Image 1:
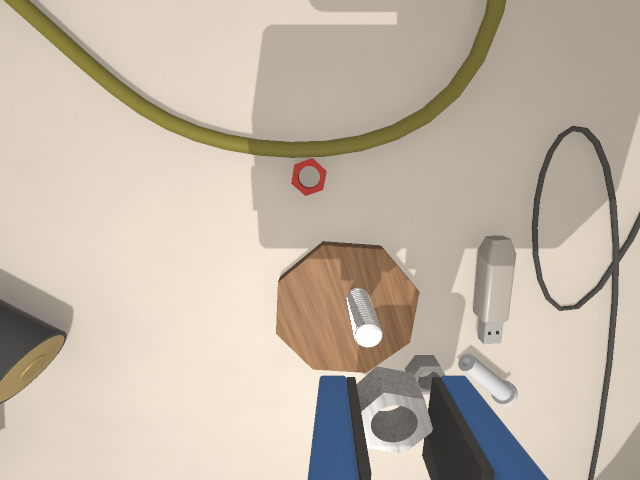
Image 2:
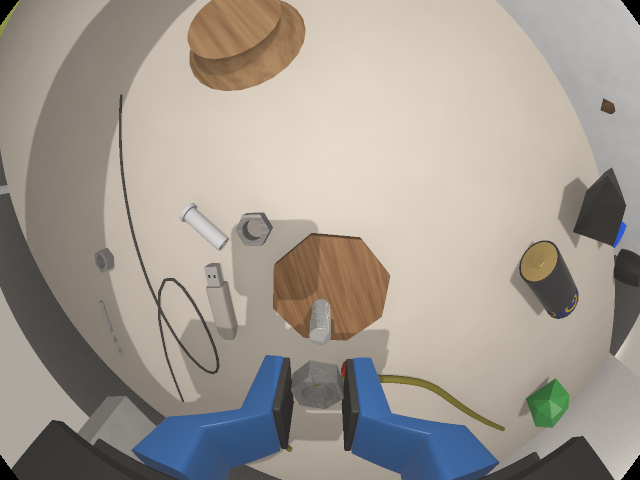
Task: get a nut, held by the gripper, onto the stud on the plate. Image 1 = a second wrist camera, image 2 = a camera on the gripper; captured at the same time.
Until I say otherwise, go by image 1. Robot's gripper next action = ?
It's lined up and straight, so guide it straight on.
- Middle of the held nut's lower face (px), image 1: [385, 394]
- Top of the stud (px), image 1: [368, 335]
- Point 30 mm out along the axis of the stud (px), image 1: [390, 409]
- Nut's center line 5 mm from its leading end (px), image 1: [390, 411]
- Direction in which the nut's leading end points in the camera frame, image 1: [0.00, -0.27, 0.96]
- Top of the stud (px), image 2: [320, 336]
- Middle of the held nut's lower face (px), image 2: [318, 377]
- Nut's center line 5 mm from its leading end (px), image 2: [318, 387]
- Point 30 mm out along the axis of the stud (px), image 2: [318, 386]
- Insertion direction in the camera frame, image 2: [0.02, -0.23, 0.97]
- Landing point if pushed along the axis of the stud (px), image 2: [320, 336]
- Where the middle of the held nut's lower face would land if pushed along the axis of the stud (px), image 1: [368, 335]
